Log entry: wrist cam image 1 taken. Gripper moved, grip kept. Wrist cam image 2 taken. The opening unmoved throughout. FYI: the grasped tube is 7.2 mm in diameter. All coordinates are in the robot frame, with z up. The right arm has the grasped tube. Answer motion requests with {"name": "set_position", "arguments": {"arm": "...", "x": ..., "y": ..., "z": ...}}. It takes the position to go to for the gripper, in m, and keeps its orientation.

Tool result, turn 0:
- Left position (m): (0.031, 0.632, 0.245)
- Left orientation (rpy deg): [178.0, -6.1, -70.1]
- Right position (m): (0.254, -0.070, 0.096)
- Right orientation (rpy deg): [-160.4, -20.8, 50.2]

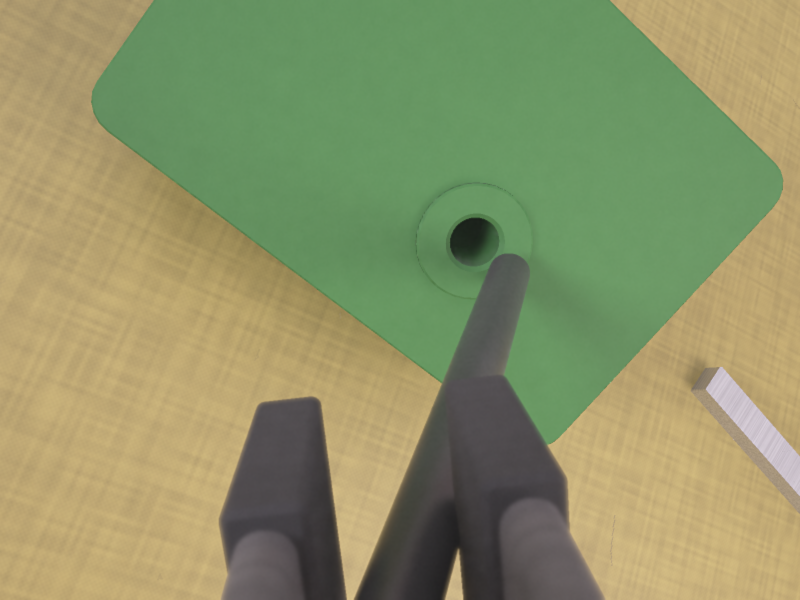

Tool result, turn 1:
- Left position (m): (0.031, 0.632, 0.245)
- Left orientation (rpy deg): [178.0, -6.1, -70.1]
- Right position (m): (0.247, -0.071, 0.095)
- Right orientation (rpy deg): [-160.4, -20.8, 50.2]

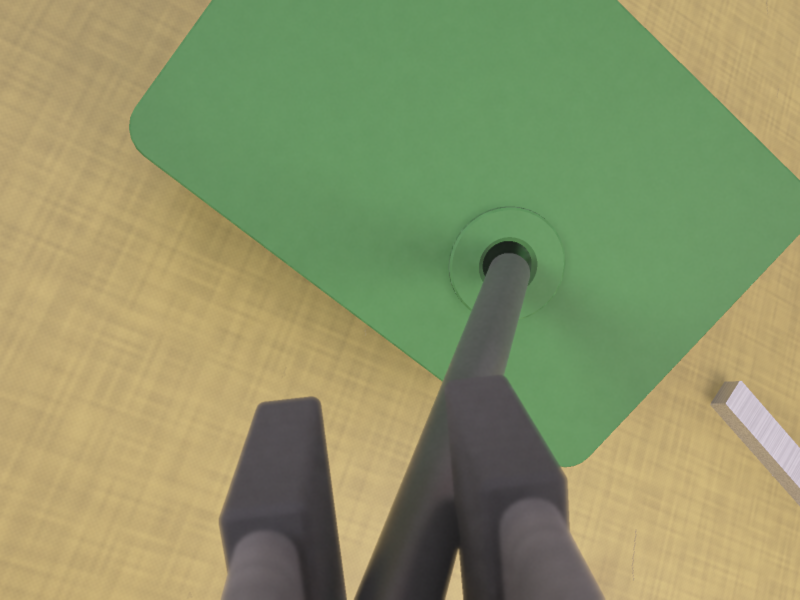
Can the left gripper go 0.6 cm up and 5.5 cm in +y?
{"name": "set_position", "arguments": {"arm": "left", "x": 0.031, "y": 0.687, "z": 0.251}}
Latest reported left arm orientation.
[178.0, -6.1, -70.1]
